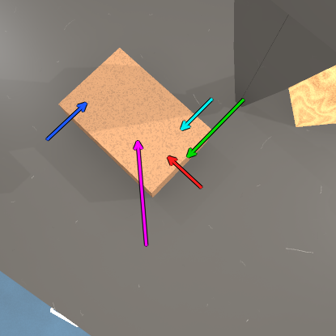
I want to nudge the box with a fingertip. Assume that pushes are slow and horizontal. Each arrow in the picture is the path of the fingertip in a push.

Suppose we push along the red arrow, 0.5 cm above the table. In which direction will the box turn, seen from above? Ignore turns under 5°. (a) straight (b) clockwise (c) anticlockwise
a
